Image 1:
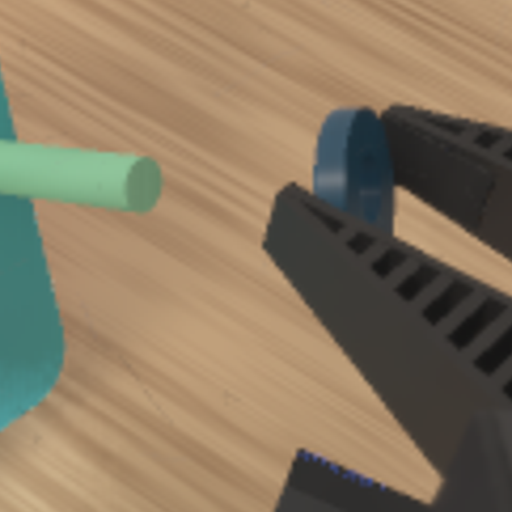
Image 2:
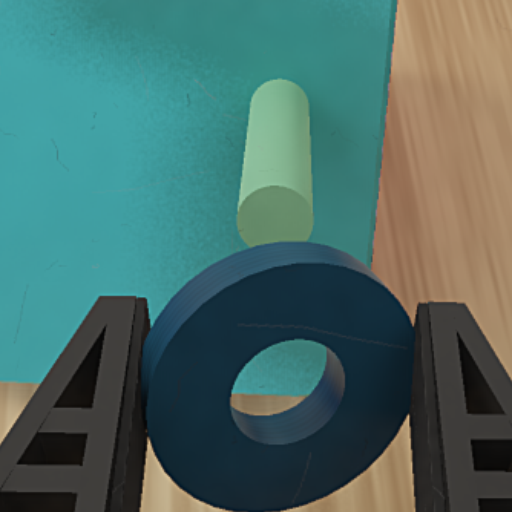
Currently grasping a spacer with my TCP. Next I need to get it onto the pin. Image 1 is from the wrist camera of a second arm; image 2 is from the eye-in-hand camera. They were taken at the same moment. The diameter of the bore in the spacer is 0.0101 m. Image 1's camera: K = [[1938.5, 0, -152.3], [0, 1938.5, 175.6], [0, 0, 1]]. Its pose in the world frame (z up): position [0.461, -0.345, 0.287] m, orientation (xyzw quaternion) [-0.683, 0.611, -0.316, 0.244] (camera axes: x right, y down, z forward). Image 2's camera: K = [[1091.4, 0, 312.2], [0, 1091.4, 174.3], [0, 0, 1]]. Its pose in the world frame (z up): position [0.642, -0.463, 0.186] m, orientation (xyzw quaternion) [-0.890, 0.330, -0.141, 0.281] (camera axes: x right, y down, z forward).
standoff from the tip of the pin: 38.7 mm
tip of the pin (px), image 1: (143, 185)
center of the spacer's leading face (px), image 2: (272, 365)
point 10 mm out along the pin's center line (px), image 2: (273, 257)
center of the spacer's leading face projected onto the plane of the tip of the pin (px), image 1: (140, 165)
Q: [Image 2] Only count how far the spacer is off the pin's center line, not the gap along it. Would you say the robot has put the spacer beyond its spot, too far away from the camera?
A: No
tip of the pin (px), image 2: (275, 221)
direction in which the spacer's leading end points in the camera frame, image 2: [-0.33, -0.36, 0.87]
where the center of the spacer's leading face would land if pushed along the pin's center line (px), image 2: (278, 195)
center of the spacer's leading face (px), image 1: (340, 189)
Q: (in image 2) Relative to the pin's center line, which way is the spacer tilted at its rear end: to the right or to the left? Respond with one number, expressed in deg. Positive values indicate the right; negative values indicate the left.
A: +18.7
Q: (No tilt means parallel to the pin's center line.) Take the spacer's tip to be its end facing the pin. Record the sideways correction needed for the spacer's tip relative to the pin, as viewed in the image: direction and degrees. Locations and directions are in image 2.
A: Right, 18.7°
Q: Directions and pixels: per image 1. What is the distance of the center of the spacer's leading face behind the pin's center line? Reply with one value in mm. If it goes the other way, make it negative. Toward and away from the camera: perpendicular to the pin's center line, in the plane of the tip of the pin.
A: -1.4
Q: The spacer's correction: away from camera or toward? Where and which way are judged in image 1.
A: Away from the camera.
